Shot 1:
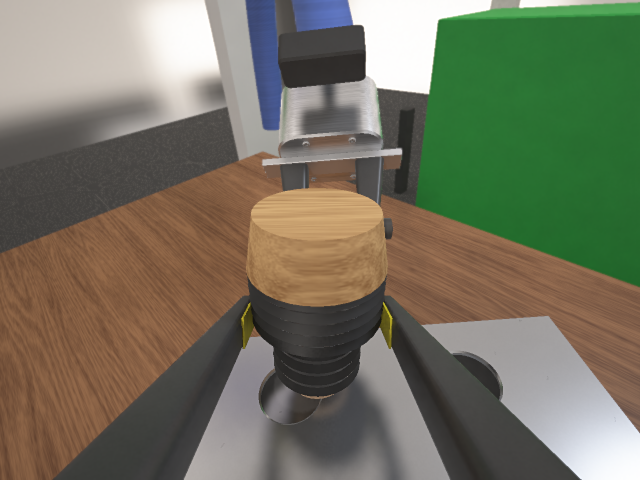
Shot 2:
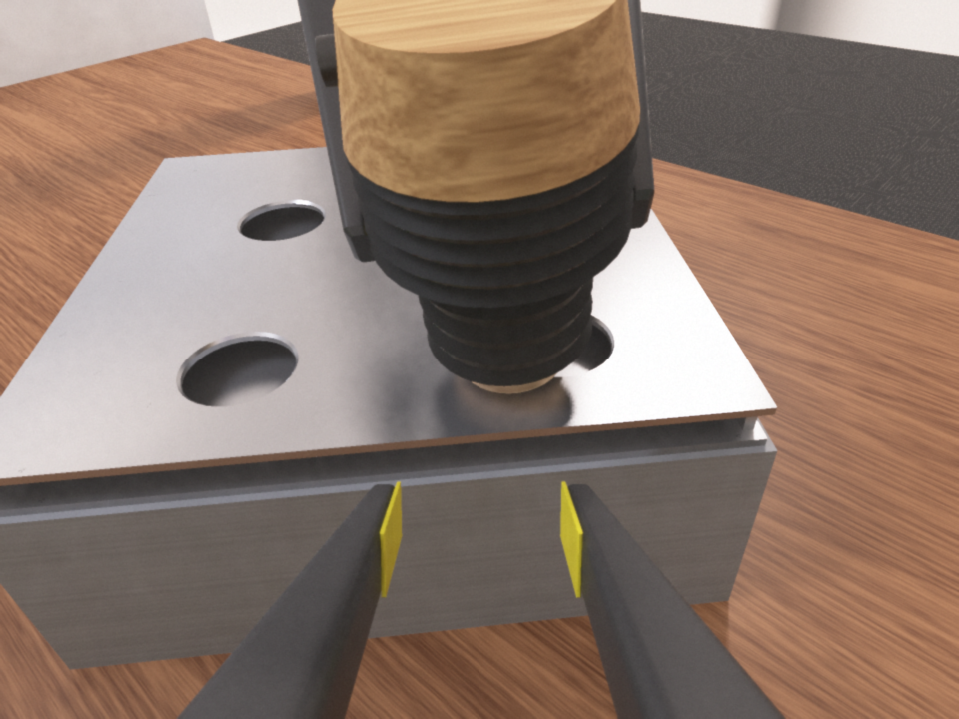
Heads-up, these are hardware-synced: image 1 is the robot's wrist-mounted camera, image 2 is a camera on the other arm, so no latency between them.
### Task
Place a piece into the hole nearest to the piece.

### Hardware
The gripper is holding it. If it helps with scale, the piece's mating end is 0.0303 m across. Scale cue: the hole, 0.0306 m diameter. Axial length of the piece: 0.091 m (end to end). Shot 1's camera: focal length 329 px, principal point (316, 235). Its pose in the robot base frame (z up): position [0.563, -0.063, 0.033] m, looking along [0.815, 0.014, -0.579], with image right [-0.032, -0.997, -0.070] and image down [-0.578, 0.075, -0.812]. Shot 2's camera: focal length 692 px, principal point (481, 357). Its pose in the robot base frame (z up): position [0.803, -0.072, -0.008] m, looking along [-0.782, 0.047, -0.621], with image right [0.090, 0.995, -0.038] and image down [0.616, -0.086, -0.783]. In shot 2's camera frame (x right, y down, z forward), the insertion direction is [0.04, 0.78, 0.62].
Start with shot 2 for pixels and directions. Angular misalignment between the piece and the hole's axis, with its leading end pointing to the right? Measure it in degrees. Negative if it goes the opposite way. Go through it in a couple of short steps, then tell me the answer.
Leading end at (511, 352)
50 mm back along its center line: (496, 191)
If it were straight, that would be at (509, 174)
The difference has a component of 11.6 px to the left
At about 4.59 px/mm, that's 11.6 / 4.59 = 2.5 mm
Its top leans asin(2.5 / 50) = 3° that way, so its leading end points to the right
Answer: 3
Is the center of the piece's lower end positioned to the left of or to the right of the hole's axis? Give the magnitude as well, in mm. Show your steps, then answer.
Leading end at (511, 352), hole at (556, 339)
Gap along the axis ≈ 2.4 mm
Pushed straight in, it lands at (511, 359)
Its miss has a component of 44.6 px to the left
Scale that way ≈ 3.68 px/mm
Offset = 44.6 / 3.68 = 12.1 mm
Answer: 12.1 mm left
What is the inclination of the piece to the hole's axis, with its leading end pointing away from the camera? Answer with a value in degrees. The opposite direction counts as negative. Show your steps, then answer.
If it were straight, the piece would be seen about 52° from end-on
It's seen about 44° from end-on
Its top leans 52 - 44 = 8° nearer to the camera, so its leading end points further from the camera
Answer: 8
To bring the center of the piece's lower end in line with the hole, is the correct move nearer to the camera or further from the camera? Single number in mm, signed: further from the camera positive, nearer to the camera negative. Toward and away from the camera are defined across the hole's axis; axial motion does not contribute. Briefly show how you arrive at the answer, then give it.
Shot 2: leading end at (511, 352), hole at (556, 339)
Shot 1: leading end at (316, 373), hole at (290, 391)
Let g be the gap along the axis, d the offset away from shot 2's camera, and s the offset to the right in shot 2
s ≈ -12.1 mm
In shot 2 it looks -3.8 mm out along the axis: 0.8 g + 0.6 d + 0.02 s = -3.8
In shot 1 it looks 4.4 mm out along the axis: 0.5 g - 0.8 d + 0.33 s = 4.4
Solving: g = 2.3 mm, d = -9.0 mm
Answer: 9.0
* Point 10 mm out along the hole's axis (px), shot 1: (288, 379)
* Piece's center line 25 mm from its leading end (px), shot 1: (316, 336)
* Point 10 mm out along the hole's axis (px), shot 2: (557, 309)
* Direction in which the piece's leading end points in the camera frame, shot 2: [0.10, 0.68, 0.73]
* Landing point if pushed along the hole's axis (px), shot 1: (317, 376)
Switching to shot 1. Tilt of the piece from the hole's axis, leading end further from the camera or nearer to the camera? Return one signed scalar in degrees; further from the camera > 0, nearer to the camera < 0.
-7
